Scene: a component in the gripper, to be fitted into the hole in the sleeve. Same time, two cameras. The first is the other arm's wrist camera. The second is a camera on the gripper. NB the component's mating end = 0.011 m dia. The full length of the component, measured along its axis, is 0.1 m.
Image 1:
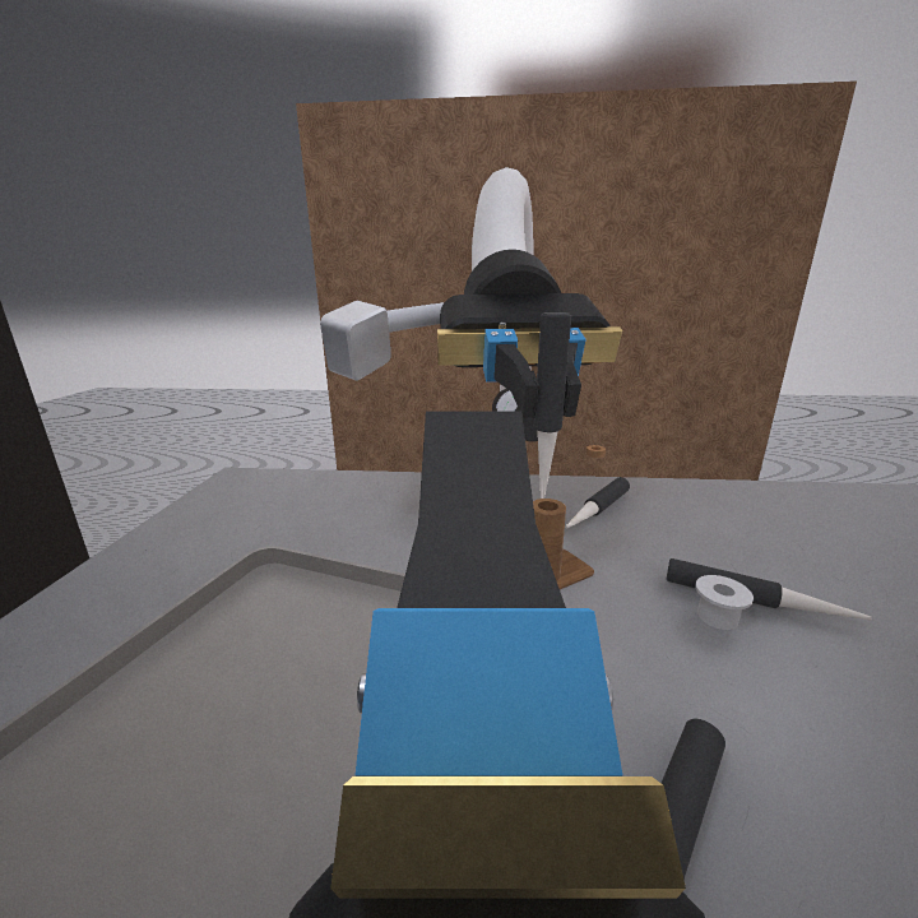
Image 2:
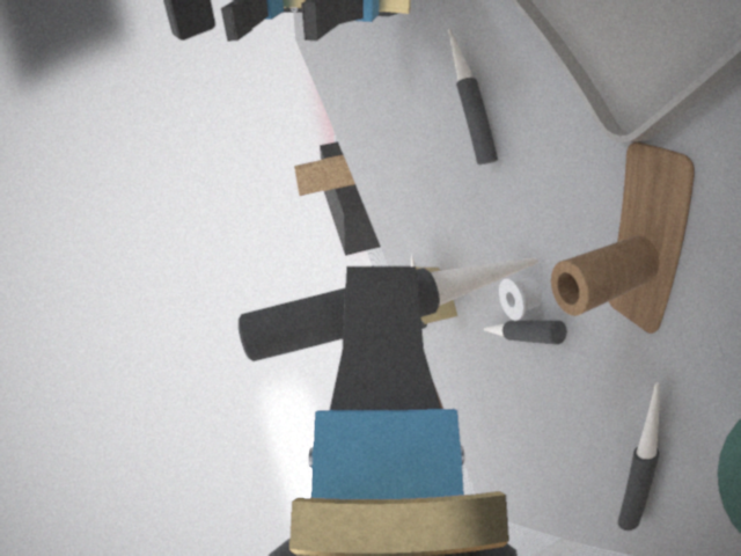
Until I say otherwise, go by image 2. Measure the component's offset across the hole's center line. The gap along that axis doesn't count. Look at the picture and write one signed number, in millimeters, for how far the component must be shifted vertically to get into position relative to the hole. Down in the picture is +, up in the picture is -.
+13.5 mm

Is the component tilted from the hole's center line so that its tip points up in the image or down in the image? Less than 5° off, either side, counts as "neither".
neither
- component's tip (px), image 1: (542, 497)
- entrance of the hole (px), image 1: (548, 505)
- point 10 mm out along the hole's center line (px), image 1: (549, 490)
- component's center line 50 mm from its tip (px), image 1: (548, 412)
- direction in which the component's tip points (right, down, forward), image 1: [0.00, 0.93, 0.38]
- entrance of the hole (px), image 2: (568, 288)
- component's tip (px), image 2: (535, 260)
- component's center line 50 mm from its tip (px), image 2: (404, 297)
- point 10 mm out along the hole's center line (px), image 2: (548, 296)
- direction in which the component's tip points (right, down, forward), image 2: [0.96, -0.24, 0.17]
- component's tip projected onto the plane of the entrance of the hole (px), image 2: (558, 253)
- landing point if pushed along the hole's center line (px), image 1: (541, 515)

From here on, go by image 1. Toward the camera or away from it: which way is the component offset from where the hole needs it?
Toward

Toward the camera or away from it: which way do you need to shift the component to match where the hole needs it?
Away
